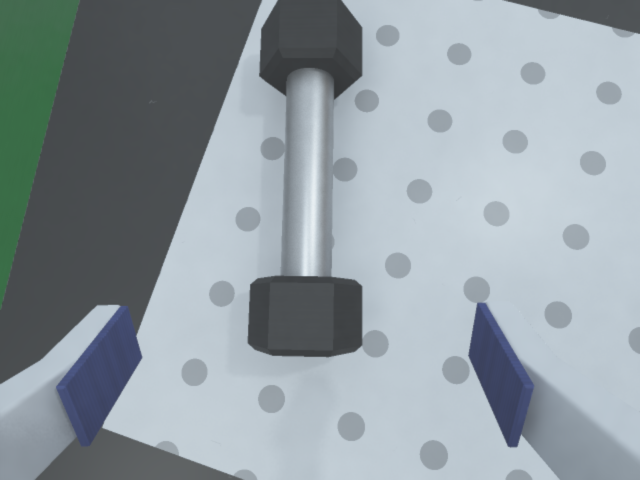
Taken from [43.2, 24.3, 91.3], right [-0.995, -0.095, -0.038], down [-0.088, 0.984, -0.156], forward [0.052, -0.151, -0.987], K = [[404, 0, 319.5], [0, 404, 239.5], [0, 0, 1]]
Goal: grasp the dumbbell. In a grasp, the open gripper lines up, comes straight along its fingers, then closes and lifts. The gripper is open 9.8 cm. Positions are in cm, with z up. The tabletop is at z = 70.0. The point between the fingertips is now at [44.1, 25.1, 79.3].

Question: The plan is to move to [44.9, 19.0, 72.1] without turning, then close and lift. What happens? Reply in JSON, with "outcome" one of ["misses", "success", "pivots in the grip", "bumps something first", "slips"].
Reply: {"outcome": "success"}

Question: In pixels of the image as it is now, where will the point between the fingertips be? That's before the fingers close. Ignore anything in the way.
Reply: [311, 191]

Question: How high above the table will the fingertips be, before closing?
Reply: 2.1 cm

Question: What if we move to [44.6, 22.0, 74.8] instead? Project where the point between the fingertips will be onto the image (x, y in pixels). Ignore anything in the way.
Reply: [307, 245]

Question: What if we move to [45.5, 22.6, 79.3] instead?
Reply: [263, 242]
